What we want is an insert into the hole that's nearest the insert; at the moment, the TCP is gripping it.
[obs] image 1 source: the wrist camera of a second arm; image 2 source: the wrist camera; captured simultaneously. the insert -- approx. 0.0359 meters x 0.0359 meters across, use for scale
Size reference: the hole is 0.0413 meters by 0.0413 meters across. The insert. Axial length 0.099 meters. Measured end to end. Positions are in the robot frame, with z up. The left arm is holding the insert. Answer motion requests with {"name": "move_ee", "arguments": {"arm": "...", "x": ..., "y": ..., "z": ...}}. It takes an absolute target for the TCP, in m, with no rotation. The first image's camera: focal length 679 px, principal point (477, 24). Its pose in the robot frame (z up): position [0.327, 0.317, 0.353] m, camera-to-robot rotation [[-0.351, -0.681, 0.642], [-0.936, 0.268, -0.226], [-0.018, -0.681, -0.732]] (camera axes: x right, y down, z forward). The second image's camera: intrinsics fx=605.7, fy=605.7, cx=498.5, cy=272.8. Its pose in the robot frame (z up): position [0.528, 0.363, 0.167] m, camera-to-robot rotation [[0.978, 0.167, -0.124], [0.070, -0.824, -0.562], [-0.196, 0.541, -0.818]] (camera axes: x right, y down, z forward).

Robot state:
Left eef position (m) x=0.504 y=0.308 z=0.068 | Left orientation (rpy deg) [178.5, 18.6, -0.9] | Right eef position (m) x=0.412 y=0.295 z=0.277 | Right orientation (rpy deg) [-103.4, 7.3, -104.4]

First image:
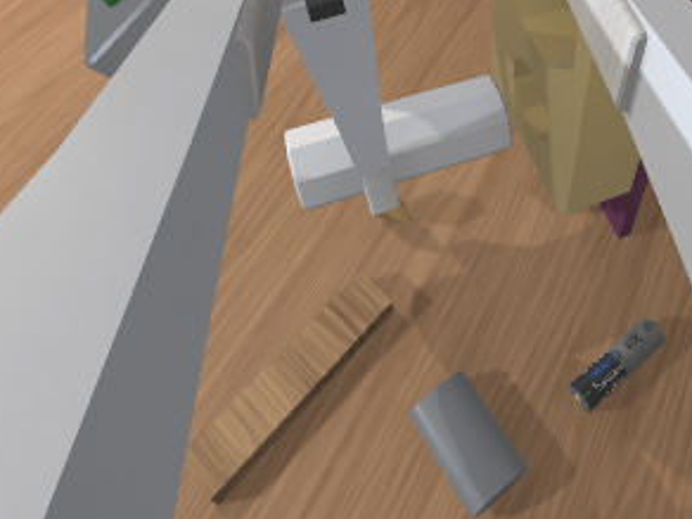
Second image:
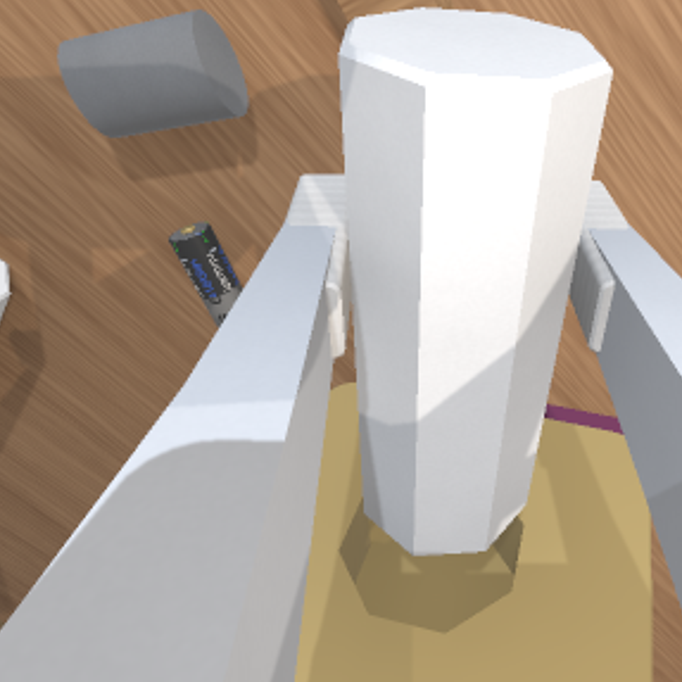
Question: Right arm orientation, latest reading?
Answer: [-103.4, 7.3, -104.4]
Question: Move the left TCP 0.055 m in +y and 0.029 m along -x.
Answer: {"name": "move_ee", "arguments": {"arm": "left", "x": 0.475, "y": 0.363, "z": 0.068}}
